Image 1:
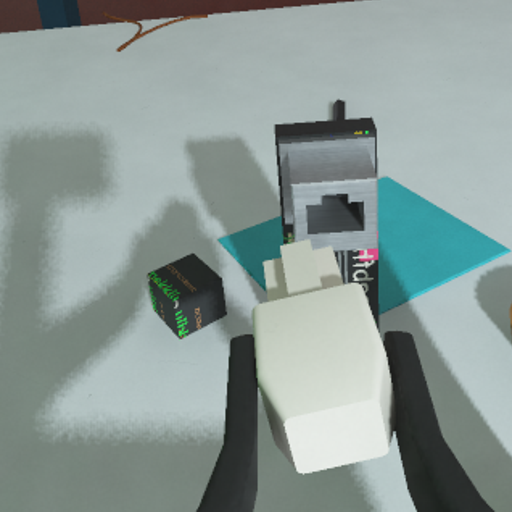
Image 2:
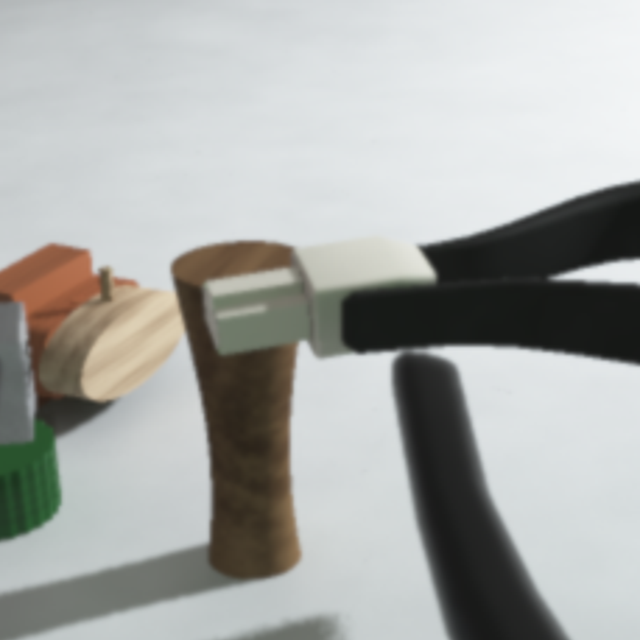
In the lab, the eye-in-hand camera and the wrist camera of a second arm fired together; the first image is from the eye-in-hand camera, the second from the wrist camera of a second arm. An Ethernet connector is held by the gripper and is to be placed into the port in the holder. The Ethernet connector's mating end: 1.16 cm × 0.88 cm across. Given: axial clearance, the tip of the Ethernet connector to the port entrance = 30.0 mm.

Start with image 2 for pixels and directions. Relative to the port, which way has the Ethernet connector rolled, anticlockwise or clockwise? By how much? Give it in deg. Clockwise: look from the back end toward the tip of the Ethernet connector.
7.8° anticlockwise
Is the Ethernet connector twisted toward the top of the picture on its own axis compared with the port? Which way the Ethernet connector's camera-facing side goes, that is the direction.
no
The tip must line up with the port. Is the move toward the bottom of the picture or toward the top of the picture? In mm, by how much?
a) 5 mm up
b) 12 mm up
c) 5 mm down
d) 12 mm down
c
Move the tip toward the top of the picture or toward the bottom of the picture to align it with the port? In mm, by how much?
5 mm down
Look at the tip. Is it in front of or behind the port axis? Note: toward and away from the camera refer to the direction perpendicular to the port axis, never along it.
in front
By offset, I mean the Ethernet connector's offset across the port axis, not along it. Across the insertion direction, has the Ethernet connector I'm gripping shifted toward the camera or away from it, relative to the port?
It has shifted toward the camera.
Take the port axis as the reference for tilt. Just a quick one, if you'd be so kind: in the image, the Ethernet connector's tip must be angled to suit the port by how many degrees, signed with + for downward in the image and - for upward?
-4.3°
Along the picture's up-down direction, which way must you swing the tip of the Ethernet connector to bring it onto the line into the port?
Upward
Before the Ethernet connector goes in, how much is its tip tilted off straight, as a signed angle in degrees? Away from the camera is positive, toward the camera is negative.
-2.5°
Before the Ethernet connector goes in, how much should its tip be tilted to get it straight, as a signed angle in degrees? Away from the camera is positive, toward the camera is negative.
+2.5°
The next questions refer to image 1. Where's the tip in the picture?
(301,269)
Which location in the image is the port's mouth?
(335,218)
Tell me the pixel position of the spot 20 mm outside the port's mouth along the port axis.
(346,275)
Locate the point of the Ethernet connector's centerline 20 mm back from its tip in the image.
(318,349)
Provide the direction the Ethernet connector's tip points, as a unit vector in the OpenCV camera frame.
[-0.07, -0.35, 0.93]
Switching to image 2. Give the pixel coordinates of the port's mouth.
(28,370)
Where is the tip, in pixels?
(210,319)
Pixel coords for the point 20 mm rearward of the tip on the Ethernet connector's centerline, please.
(333,299)
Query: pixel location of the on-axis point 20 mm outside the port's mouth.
(149,358)
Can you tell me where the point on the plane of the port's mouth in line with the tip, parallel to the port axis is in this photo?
(21,336)
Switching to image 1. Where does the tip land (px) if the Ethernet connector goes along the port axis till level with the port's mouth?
(293,182)
